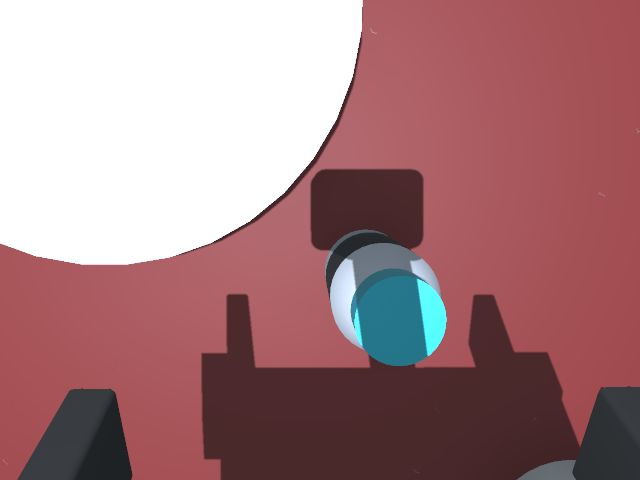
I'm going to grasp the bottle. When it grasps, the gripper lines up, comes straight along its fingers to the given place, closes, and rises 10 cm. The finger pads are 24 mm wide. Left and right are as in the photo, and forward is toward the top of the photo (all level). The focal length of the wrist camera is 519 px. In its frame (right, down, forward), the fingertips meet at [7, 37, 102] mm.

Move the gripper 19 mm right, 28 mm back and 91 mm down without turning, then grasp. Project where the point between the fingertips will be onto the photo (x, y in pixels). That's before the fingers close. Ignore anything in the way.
[382, 386]

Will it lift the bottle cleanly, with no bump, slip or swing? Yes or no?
No
